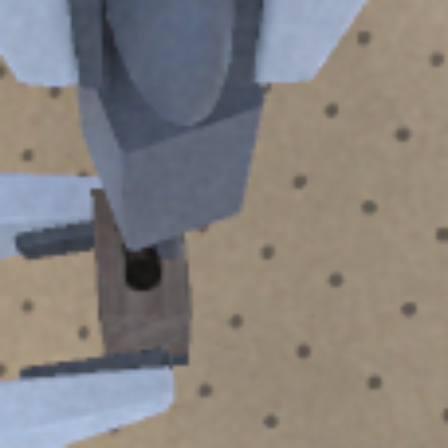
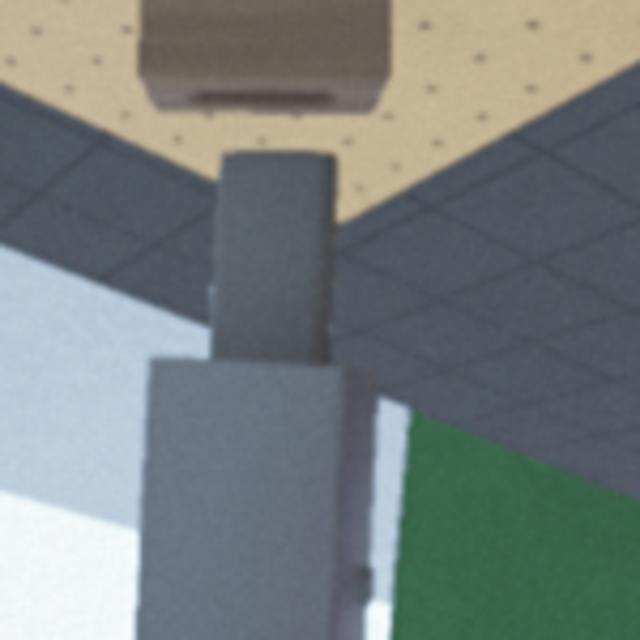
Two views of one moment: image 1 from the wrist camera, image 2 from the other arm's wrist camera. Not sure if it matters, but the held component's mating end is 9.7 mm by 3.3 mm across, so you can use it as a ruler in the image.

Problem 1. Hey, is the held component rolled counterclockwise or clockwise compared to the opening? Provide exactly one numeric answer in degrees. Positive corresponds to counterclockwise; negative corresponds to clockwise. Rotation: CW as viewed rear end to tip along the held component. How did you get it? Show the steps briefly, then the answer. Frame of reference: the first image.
Across its tip, its midline runs from (148, 230) to (172, 222)
Matched to the opening, that would run from (148, 227) to (173, 225)
So it's rolled about 17° counterclockwise
=> 17
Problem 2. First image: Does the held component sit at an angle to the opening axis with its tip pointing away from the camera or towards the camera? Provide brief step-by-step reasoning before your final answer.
Tip at (160, 226)
30 mm back along its center line: (162, 109)
If it were straight, that would be at (160, 96)
The difference has a component of 12.5 px towards the camera
At about 9.19 px/mm, that's 12.5 / 9.19 = 1.4 mm
Its rear end leans asin(1.4 / 30) = 3° that way, so its tip points away from the camera
=> away
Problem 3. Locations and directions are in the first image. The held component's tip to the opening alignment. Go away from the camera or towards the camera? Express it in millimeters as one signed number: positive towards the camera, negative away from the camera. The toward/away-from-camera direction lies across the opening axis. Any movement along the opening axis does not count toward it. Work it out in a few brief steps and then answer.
The first image: tip at (160, 226), opening at (140, 248)
The second image: tip at (279, 153), opening at (264, 99)
Let g be the gap along the axis, d the offset away from the first image's camera, and s the offset to the right in the first image
s ≈ 2.6 mm
In the first image it looks 2.6 mm out along the axis: 0.4 g + 0.92 d - 0.02 s = 2.6
In the second image it looks 4.2 mm out along the axis: 0.98 g + 0.01 d + 0.22 s = 4.2
Solving: g = 3.7 mm, d = 1.3 mm
=> 1.3
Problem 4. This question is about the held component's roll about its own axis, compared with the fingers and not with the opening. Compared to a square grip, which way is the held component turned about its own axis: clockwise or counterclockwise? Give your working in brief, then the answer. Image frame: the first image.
Across its tip, its midline runs from (148, 230) to (172, 222)
Square in the fingers, that would run from (148, 226) to (173, 226)
So it's rolled about 21° counterclockwise
=> counterclockwise
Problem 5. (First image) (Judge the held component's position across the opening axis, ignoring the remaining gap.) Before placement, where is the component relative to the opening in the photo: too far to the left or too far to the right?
It's too far to the right.
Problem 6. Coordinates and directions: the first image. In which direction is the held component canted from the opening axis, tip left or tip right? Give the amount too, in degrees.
0 degrees
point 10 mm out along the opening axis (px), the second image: (263, 229)
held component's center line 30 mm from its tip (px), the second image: (259, 538)
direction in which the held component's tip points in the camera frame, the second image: [0.05, -1.00, 0.05]
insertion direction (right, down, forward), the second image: [0.01, -1.00, 0.06]
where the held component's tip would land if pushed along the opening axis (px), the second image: (279, 106)
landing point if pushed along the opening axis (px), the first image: (160, 238)
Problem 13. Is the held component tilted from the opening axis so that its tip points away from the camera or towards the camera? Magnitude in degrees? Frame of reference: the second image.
0 degrees
